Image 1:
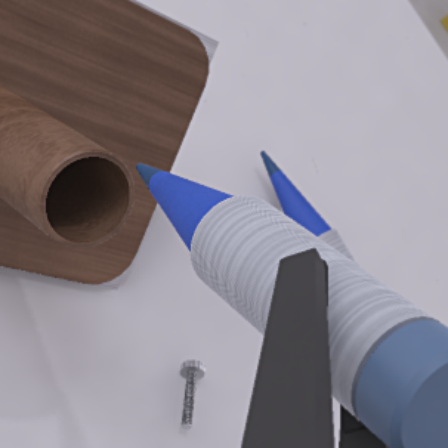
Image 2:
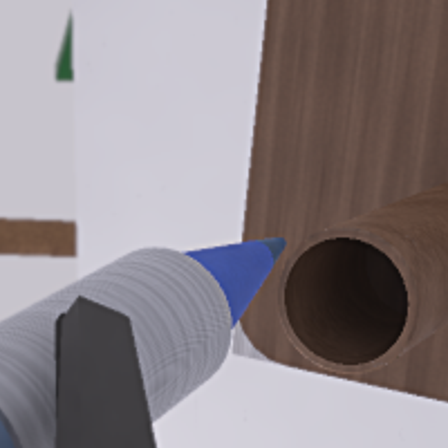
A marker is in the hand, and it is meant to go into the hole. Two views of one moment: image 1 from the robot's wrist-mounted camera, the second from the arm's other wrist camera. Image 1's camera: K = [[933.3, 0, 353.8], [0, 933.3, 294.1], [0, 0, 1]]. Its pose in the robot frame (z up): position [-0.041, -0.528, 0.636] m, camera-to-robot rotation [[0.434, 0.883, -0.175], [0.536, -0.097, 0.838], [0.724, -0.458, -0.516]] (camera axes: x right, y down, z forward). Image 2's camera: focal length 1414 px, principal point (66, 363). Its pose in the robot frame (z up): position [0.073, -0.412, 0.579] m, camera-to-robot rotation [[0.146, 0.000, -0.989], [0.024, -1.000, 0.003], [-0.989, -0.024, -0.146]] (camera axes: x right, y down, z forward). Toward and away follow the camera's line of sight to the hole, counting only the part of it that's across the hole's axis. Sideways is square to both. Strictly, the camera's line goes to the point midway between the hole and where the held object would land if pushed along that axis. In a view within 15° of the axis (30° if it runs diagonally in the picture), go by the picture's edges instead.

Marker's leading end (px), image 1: (140, 167)
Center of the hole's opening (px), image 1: (88, 200)
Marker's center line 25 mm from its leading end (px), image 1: (199, 213)
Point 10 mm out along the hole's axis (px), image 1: (113, 218)
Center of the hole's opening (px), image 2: (344, 301)
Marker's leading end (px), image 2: (280, 243)
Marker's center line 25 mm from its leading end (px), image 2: (208, 290)
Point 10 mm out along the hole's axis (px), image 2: (317, 316)
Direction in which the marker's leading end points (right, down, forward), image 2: [0.48, -0.30, 0.83]
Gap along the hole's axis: 1.7 mm
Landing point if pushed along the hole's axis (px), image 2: (285, 241)
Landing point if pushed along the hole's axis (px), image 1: (135, 164)
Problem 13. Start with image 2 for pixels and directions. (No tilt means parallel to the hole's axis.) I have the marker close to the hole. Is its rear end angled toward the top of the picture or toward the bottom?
Bottom
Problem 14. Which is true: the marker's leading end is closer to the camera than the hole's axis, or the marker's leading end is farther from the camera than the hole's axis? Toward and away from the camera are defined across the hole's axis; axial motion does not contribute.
Farther
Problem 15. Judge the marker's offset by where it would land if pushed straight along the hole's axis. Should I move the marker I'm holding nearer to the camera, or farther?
I should move it nearer.
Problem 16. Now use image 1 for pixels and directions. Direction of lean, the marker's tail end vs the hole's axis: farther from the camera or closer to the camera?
Closer
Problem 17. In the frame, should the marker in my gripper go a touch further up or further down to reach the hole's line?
down
